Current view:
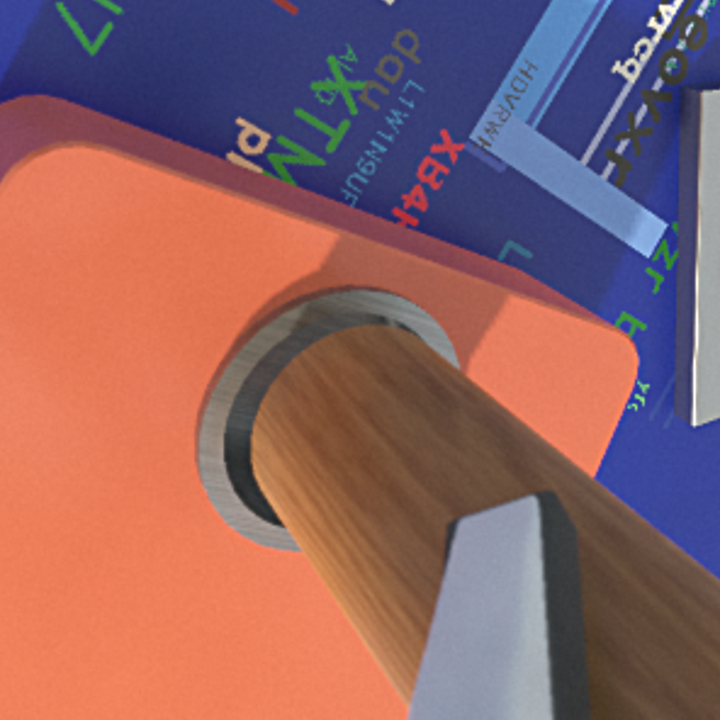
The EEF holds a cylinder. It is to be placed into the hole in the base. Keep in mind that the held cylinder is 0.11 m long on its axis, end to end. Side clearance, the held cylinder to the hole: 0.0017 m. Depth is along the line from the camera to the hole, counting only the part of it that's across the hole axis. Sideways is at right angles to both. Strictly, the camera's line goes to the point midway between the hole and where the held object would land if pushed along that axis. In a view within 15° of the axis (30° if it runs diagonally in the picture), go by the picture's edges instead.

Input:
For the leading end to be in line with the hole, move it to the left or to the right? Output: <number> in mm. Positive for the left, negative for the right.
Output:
1.5
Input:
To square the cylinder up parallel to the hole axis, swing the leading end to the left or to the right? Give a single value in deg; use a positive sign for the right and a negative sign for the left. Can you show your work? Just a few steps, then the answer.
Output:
Leading end at (350, 419)
50 mm back along its center line: (521, 605)
If it were straight, that would be at (520, 607)
The difference has a component of 2.3 px to the right
At about 9.38 px/mm, that's 2.3 / 9.38 = 0.2 mm
Its back end leans asin(0.2 / 50) = 0° that way
Answer: 0
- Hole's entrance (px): (339, 422)
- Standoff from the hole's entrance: 1.3 mm
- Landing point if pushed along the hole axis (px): (347, 416)
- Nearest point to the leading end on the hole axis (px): (342, 426)
